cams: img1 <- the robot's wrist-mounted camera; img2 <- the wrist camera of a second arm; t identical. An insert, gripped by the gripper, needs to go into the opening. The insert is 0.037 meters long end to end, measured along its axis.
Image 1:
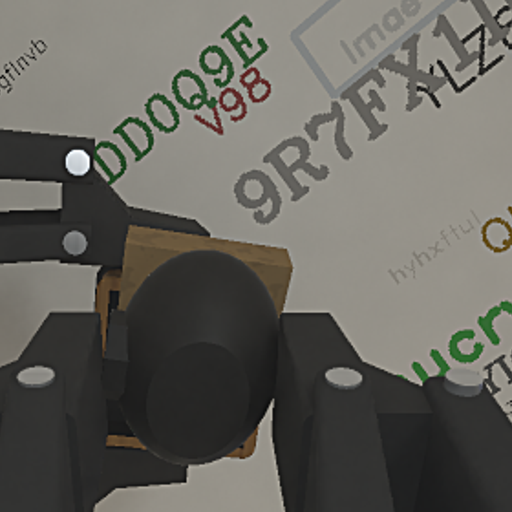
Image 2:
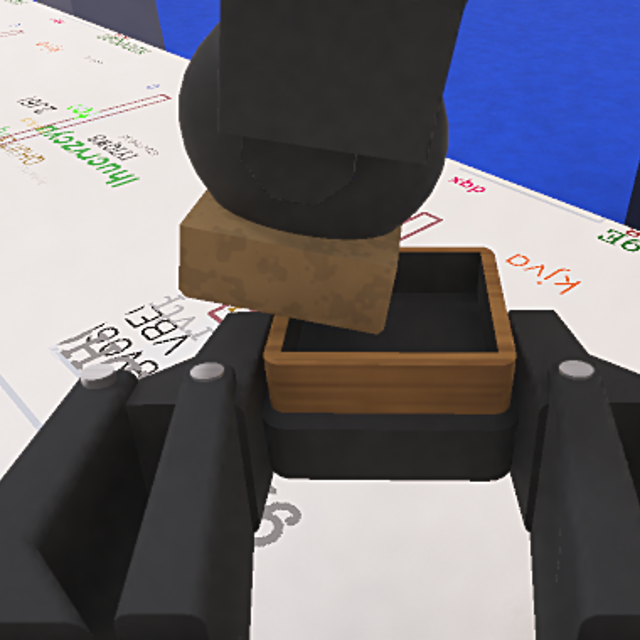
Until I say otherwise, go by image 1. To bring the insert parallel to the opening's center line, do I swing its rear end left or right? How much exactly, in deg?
0°
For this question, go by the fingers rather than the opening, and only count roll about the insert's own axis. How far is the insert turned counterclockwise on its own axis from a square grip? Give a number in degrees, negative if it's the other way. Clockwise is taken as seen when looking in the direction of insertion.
-9
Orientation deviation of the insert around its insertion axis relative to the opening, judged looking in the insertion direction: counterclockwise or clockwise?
clockwise
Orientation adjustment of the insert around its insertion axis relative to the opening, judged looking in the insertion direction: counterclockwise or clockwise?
counterclockwise
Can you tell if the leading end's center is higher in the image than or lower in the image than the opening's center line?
higher
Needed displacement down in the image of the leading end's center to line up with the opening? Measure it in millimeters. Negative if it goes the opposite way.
+14.7
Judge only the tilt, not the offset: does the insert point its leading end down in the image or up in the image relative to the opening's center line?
up
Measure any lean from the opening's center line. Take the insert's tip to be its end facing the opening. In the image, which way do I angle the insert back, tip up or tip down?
Tip down
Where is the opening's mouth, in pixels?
[178, 372]
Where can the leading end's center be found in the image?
[196, 306]
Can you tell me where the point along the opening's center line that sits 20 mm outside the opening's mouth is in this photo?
[176, 405]
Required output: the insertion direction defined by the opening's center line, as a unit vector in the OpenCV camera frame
[0.01, -0.34, 0.94]
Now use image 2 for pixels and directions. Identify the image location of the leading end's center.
[298, 272]
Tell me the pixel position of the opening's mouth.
[391, 296]
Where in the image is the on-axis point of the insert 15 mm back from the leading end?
[309, 182]
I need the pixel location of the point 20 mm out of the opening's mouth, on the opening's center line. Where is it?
[390, 174]
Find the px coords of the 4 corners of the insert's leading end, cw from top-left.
[233, 220], [389, 252], [377, 334], [185, 297]
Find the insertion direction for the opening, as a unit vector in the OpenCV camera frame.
[0.02, 0.78, 0.63]
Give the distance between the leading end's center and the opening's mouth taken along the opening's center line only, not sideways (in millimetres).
3.4 mm
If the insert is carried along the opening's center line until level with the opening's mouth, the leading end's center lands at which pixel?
[300, 290]
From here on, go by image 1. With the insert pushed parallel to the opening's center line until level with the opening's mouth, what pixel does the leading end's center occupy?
[196, 302]
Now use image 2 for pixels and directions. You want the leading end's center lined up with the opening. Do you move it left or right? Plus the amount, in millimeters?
right, 14.7 mm
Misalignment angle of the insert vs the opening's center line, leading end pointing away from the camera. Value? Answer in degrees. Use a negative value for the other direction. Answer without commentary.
0
